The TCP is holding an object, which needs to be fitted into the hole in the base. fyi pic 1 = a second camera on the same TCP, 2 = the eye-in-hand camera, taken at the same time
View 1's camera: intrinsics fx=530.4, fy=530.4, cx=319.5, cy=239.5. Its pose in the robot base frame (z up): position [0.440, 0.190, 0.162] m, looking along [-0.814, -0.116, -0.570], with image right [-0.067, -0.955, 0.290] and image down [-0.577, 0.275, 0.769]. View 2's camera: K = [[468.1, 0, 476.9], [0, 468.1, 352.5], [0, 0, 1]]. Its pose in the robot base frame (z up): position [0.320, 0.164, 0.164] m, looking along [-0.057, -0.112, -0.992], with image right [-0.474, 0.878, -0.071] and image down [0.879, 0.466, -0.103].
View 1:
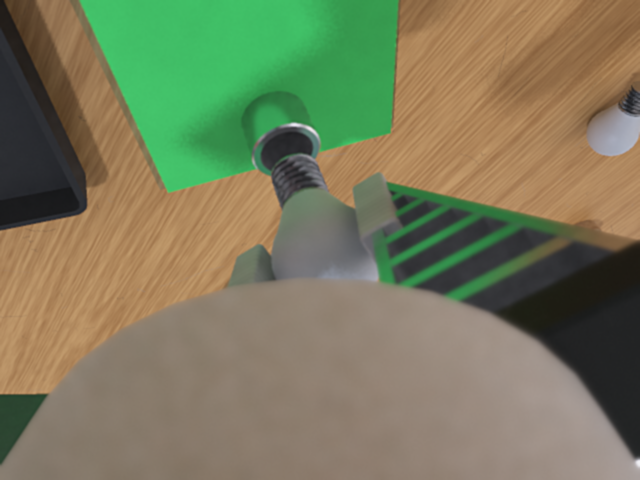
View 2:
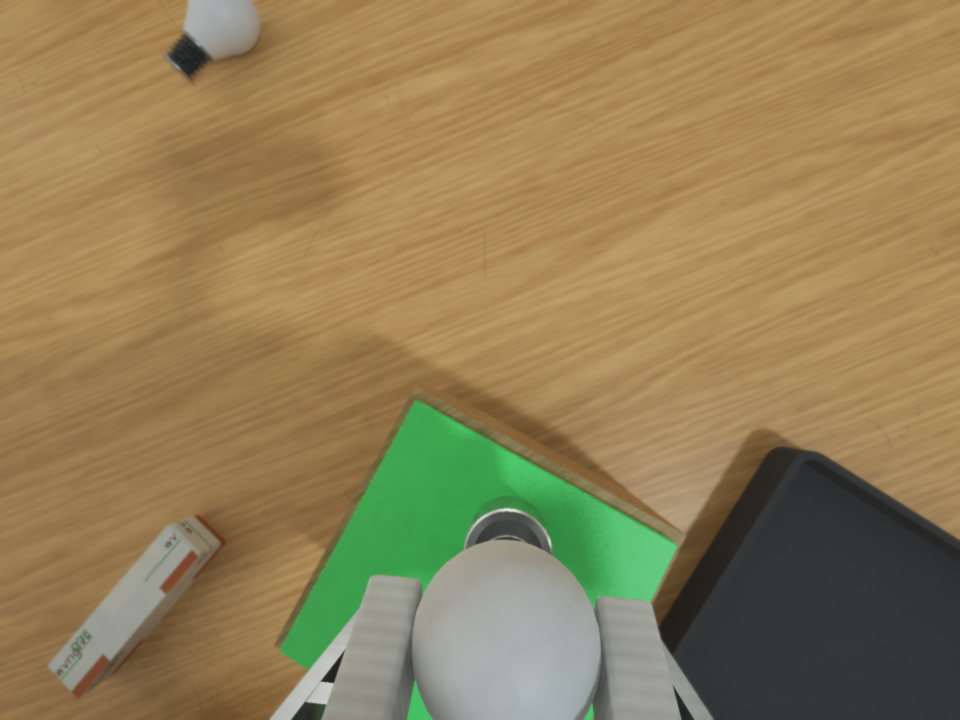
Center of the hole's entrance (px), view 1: (287, 152)
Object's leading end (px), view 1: (293, 170)
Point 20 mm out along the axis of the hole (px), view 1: (309, 212)
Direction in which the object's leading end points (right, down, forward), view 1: [-0.29, -0.77, 0.57]
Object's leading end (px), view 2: (507, 567)
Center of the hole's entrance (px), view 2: (507, 555)
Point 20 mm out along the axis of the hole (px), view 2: (507, 597)
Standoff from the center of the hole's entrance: 6 mm
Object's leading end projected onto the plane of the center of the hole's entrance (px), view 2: (507, 555)
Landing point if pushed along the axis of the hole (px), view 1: (286, 152)

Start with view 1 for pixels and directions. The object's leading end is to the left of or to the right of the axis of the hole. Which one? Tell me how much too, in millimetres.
0 mm

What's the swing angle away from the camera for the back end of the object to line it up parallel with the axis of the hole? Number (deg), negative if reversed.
+0.1

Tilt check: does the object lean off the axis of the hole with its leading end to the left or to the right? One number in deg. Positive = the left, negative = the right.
+0.2

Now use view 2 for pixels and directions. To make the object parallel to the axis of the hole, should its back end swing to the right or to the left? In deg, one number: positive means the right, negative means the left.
+0.2
